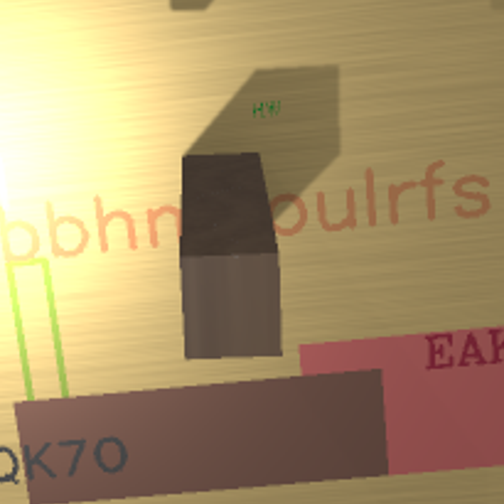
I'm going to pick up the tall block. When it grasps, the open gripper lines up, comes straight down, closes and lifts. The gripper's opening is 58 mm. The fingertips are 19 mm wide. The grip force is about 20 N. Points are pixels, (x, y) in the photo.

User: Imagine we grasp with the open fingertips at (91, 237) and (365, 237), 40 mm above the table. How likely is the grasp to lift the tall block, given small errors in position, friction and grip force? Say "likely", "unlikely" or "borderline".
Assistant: likely
